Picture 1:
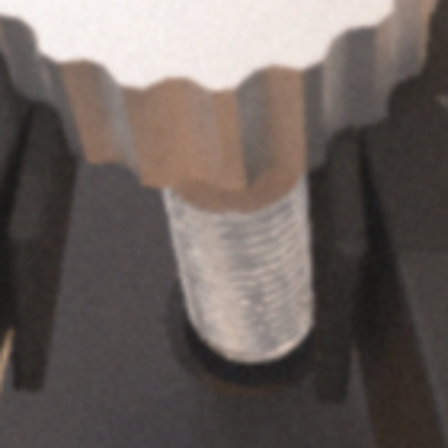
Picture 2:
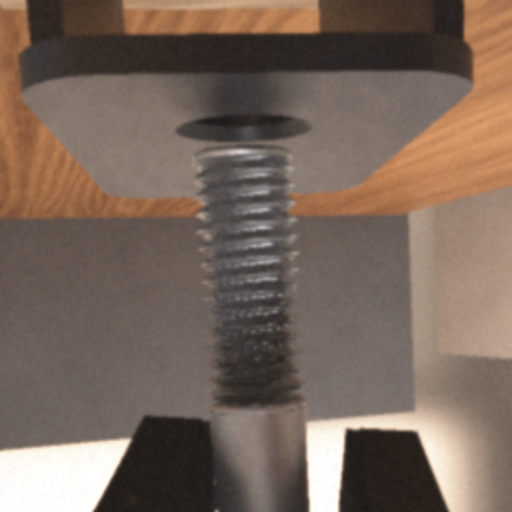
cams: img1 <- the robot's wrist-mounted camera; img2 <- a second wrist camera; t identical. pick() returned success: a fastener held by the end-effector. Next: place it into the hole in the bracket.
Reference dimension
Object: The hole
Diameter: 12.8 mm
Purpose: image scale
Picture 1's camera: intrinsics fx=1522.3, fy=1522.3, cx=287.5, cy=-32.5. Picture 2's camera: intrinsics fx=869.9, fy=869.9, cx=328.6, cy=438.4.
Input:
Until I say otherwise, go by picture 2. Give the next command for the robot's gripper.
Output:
It's lined up and straight, so push it straight in.
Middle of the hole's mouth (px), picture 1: [250, 314]
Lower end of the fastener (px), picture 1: [253, 302]
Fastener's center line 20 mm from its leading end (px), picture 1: [240, 203]
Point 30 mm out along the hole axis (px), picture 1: [230, 159]
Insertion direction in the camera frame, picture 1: [0.03, 0.58, 0.81]
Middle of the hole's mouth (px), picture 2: [244, 129]
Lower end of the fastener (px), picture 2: [242, 153]
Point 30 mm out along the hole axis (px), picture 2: [260, 388]
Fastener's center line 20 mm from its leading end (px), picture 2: [253, 326]
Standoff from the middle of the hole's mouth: 2.6 mm
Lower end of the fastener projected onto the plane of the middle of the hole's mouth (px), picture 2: [241, 129]
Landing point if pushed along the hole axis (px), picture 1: [254, 314]
